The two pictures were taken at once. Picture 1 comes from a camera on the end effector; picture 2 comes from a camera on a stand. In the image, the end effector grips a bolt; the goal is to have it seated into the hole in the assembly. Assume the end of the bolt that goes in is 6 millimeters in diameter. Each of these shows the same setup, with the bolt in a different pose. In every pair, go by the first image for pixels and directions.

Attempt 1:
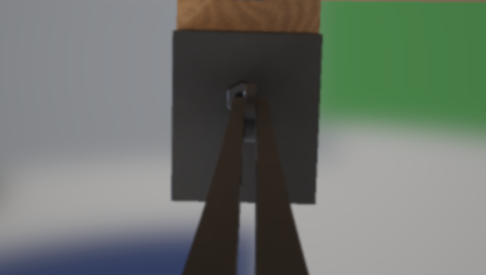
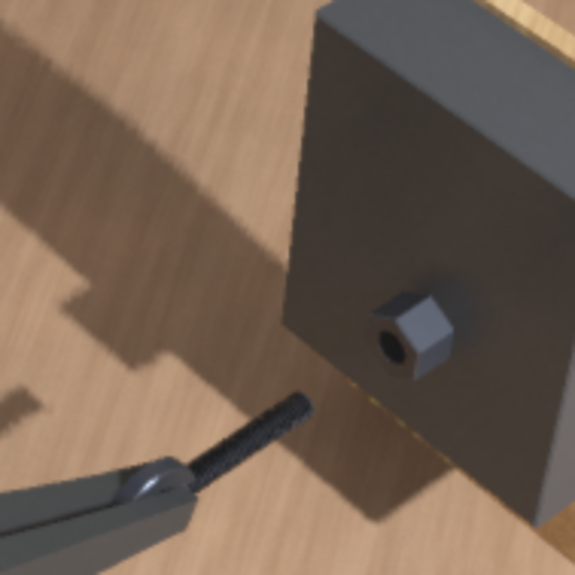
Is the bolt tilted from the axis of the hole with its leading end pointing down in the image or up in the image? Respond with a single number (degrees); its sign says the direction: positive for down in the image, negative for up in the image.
0
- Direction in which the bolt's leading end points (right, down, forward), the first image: [0.00, -0.11, 0.99]

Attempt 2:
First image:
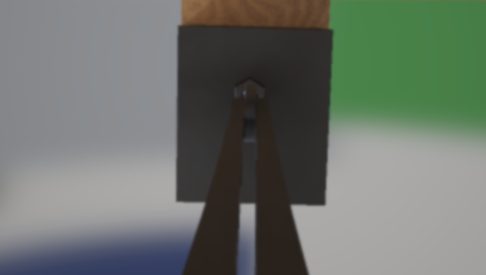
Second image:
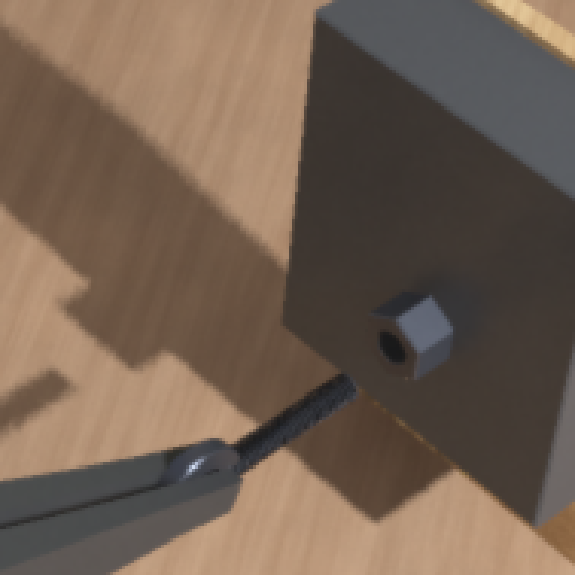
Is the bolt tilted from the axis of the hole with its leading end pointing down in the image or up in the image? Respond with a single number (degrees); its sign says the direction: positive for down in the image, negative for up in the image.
0
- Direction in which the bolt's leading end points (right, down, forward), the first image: [0.00, -0.11, 0.99]

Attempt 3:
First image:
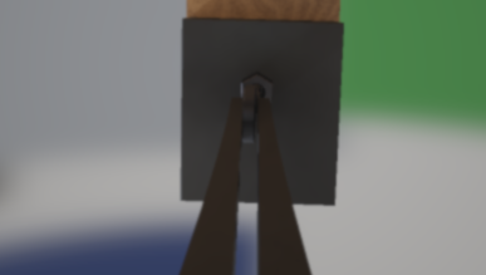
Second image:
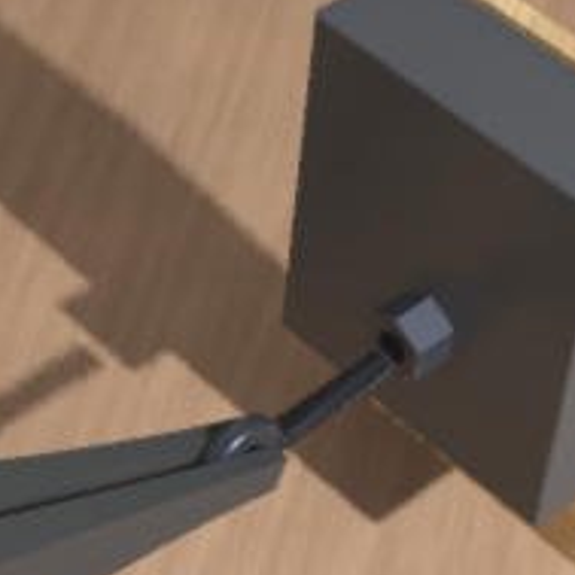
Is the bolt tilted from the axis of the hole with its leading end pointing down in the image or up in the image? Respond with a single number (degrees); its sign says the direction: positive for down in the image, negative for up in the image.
-2
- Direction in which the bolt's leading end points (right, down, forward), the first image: [0.06, -0.15, 0.99]

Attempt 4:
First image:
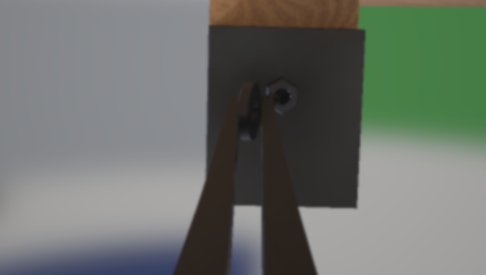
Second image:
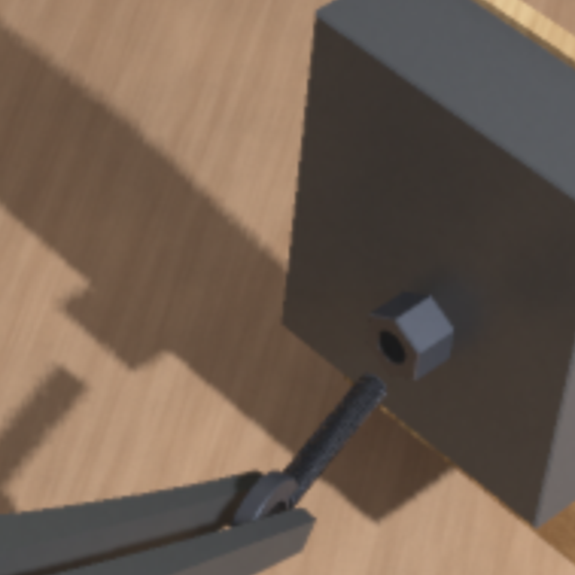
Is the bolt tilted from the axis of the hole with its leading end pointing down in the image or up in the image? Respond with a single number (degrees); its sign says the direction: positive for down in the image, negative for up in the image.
4
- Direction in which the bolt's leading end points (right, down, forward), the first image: [0.24, -0.02, 0.97]

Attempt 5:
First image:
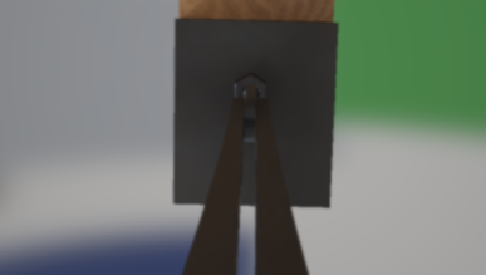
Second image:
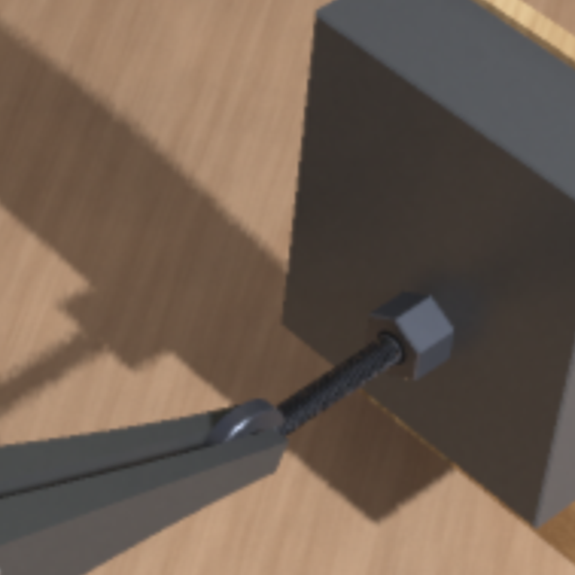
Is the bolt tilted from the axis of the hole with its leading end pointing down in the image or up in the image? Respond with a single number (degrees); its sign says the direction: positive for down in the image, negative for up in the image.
0
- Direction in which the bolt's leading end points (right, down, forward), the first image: [0.00, -0.11, 0.99]
